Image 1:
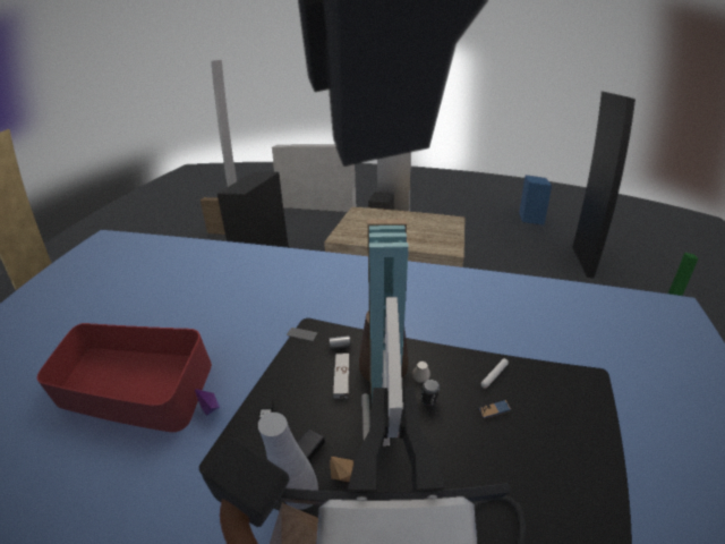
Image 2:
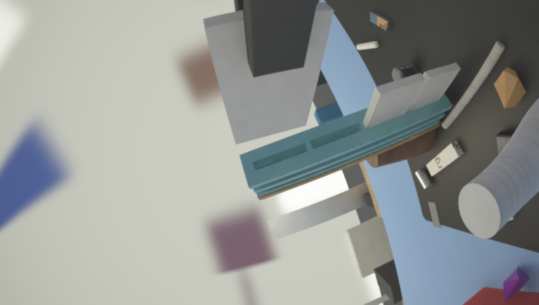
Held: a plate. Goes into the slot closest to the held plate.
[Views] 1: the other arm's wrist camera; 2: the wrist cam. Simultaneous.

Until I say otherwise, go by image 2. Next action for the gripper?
Swing the plate's back end 11° left, pivoting on its tip. Then guide it straight in.
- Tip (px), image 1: x=390, y=318
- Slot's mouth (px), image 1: x=388, y=282
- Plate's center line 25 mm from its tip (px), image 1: x=391, y=348
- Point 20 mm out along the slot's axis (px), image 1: x=389, y=296
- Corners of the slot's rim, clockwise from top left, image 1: x=384, y=257, x=394, y=257, x=393, y=305, x=383, y=305
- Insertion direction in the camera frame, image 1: [0.02, -0.53, 0.85]
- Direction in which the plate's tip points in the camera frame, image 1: [0.02, -0.68, 0.73]
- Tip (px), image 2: x=270, y=130
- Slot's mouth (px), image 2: x=280, y=156
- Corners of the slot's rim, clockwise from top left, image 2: x=252, y=162, x=305, y=142, x=308, y=150, x=255, y=170
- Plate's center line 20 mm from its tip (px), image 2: x=270, y=111
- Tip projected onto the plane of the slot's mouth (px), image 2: x=280, y=157
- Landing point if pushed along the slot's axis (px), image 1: x=388, y=282
